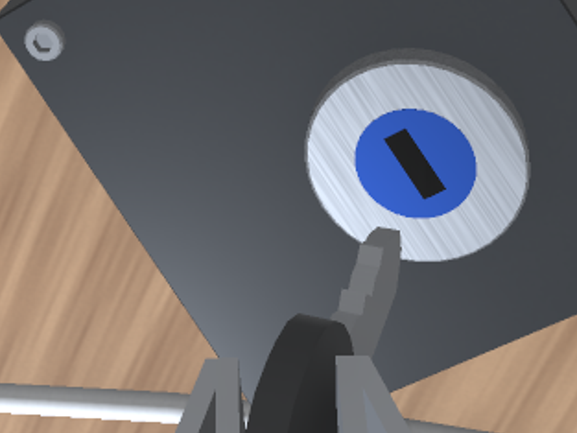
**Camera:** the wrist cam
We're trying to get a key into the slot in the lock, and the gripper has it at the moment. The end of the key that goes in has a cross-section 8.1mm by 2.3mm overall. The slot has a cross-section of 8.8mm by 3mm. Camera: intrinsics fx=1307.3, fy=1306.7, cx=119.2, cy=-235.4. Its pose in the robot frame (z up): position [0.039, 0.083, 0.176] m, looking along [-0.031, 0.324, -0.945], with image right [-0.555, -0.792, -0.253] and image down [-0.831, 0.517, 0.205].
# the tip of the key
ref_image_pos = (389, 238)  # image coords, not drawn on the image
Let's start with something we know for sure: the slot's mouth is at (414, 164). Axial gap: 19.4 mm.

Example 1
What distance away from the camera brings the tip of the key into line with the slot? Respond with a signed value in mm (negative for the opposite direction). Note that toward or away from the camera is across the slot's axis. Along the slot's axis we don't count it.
1.6

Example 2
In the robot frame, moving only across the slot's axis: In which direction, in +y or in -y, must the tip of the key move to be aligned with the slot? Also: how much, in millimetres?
-y, 0.6 mm

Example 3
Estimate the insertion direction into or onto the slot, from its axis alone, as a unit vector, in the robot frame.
[0.00, 0.00, -1.00]

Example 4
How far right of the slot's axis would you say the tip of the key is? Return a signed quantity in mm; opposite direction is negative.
-1.9

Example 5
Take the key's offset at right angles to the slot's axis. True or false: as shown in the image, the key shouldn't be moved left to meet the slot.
True

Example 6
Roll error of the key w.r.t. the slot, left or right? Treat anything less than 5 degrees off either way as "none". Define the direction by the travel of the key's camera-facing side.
right

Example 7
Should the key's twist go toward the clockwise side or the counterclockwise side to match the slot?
counterclockwise

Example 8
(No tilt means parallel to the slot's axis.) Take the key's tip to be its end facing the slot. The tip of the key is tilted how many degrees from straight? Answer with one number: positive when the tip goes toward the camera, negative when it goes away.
+8°

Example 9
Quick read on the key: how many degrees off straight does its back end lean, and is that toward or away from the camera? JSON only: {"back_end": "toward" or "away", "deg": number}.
{"back_end": "away", "deg": 8}

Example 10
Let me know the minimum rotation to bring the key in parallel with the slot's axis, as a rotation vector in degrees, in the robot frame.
[13, 0, 0]

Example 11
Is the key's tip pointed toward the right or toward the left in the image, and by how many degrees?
Toward the right, 10°

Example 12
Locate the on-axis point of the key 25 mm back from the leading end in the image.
(319, 416)

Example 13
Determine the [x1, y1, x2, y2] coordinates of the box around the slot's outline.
[383, 128, 446, 199]

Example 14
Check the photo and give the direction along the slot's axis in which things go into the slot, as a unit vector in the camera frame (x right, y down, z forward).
[0.25, -0.20, 0.95]

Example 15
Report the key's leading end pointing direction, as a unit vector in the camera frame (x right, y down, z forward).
[0.42, -0.32, 0.85]

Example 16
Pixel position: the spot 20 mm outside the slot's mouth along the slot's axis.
(407, 259)

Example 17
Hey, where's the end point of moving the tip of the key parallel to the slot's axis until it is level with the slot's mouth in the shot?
(399, 148)
